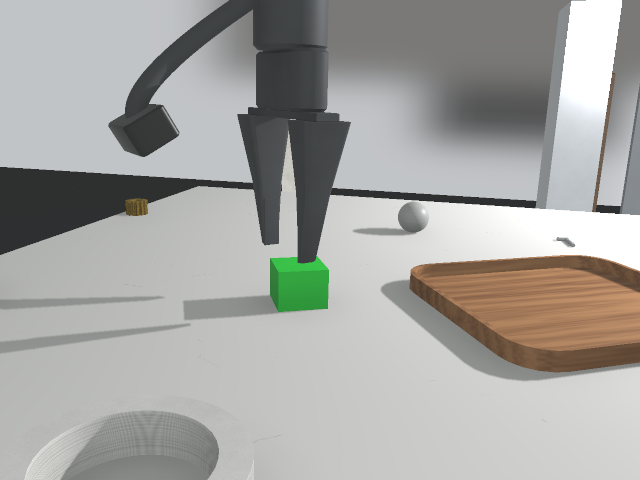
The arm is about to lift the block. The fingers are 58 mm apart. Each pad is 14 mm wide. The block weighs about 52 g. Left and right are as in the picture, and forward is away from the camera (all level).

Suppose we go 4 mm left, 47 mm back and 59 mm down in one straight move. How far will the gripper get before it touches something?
About 13 mm
